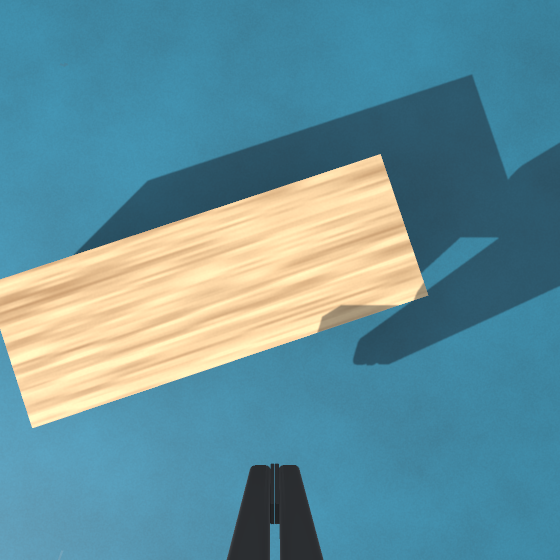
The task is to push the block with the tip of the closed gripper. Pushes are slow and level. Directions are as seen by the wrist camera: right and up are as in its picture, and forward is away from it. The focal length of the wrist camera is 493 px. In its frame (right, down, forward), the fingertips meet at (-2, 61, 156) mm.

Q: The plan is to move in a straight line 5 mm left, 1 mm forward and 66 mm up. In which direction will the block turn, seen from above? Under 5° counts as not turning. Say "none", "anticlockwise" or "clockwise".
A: anticlockwise

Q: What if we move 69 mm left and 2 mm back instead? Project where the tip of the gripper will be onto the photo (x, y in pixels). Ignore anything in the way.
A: (52, 476)
